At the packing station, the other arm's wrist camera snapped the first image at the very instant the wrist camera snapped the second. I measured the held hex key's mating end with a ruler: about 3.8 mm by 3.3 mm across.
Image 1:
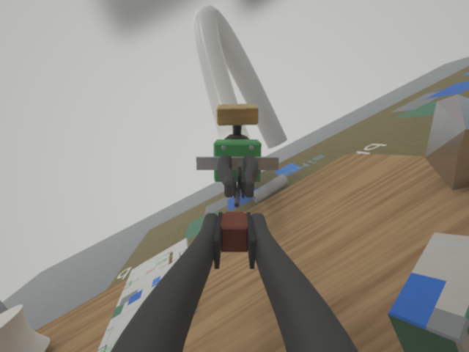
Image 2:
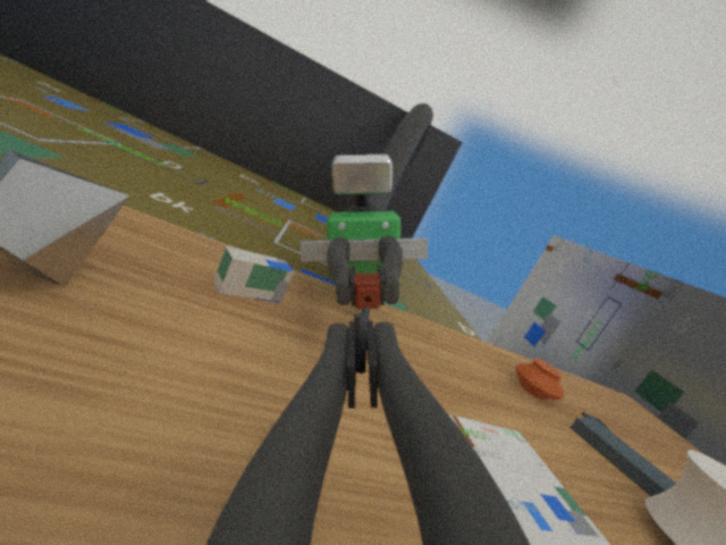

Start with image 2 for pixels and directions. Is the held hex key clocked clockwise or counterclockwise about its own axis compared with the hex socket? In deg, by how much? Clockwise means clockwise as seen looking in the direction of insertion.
Hard to tell from this view: probably between 18° clockwise and 19° counterclockwise. I'd look again from closer, or from another side.

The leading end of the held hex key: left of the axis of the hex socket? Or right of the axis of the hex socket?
Left

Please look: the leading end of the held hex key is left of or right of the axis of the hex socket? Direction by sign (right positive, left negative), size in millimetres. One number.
-1.4

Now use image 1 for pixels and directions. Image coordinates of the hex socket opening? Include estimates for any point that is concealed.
(234, 220)

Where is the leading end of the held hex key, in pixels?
(236, 205)

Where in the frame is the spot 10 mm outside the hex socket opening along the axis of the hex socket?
(234, 213)

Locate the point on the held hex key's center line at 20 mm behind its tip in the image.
(237, 195)

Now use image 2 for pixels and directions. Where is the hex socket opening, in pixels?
(368, 299)

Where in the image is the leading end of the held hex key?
(365, 310)

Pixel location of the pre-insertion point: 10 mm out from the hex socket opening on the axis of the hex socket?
(368, 306)

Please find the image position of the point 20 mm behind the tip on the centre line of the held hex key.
(364, 328)

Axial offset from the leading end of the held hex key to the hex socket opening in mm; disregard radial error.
19.5 mm

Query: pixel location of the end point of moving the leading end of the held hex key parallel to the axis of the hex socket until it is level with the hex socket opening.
(364, 295)

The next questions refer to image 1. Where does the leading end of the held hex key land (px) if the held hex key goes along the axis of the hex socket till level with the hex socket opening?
(237, 217)
